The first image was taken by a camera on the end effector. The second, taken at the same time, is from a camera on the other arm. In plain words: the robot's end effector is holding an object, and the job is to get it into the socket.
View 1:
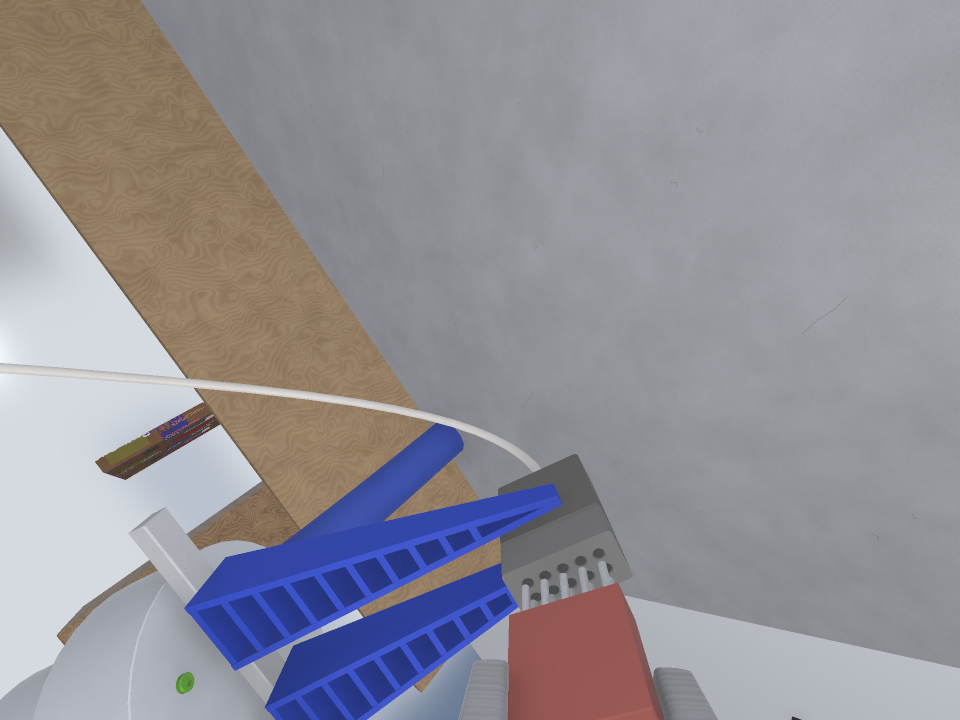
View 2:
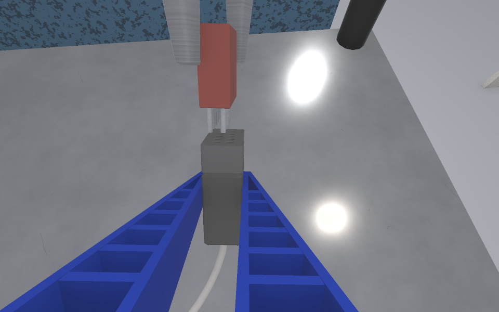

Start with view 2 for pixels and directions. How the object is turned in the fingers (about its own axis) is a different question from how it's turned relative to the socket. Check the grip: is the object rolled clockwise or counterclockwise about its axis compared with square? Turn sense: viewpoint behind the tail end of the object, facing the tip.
counterclockwise
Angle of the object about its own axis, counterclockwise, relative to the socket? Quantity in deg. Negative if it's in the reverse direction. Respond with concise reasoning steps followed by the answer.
Across its tip, its midline runs from (212,124) to (228,125)
Matched to the socket, that would run from (212,125) to (228,125)
So it's rolled about 2° clockwise
So: -2
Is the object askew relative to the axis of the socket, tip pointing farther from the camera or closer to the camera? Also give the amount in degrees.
farther, 5 degrees
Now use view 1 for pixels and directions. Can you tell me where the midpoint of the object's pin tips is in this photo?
(567,583)
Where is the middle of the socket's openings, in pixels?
(567,576)
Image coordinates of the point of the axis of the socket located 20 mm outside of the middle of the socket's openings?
(583,642)
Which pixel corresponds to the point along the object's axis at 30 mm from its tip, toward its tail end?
(583,706)
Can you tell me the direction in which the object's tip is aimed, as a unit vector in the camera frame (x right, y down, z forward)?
[0.09, -0.28, 0.96]
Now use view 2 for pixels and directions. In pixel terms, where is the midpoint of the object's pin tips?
(220,125)
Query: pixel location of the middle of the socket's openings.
(225,136)
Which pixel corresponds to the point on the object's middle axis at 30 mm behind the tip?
(218,48)
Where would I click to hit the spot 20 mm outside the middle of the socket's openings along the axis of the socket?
(225,88)
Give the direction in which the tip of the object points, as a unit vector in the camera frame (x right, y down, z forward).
[-0.02, 0.93, 0.38]
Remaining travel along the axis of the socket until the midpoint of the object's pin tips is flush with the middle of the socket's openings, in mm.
4.7 mm
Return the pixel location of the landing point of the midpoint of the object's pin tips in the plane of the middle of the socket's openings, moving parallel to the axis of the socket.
(220,136)
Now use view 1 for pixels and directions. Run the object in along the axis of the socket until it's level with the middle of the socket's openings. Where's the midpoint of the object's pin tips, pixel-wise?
(563,570)
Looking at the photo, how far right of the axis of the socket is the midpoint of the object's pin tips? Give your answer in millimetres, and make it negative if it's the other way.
-0.5
